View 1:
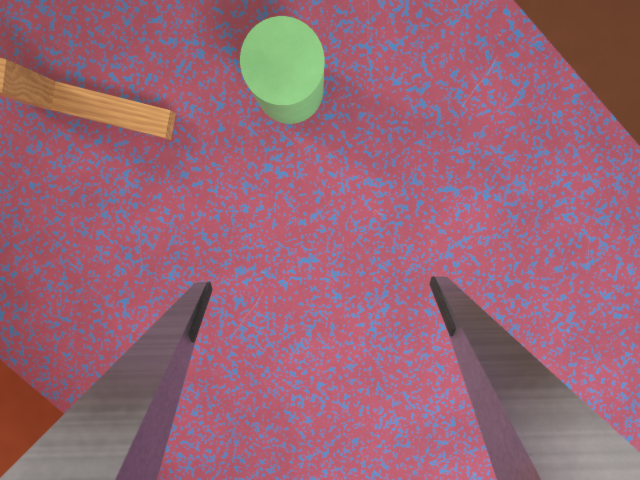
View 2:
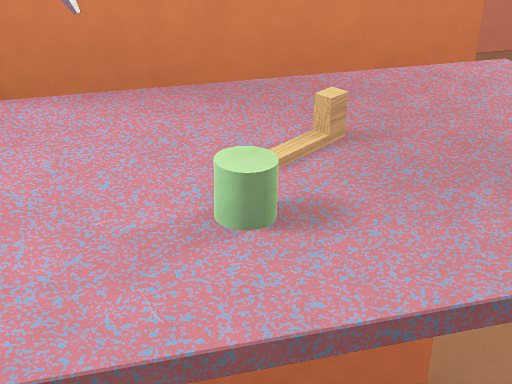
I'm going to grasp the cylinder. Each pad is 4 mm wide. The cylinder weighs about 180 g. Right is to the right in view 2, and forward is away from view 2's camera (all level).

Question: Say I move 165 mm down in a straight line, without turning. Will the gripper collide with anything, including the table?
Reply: No.
